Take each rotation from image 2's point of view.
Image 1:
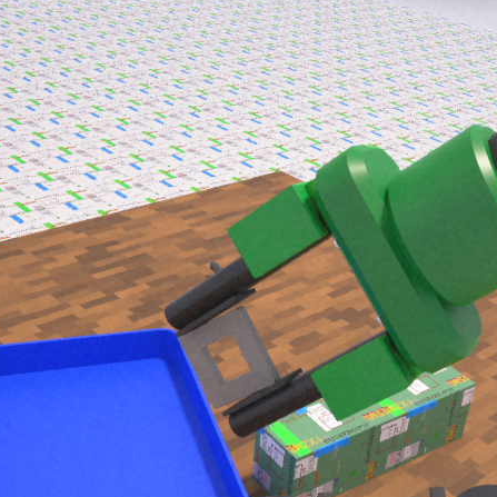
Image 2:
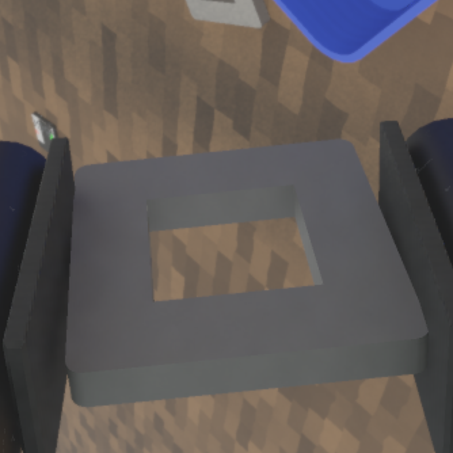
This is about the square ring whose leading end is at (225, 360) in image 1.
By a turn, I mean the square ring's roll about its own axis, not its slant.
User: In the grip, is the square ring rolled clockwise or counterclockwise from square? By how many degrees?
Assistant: 4 degrees counterclockwise
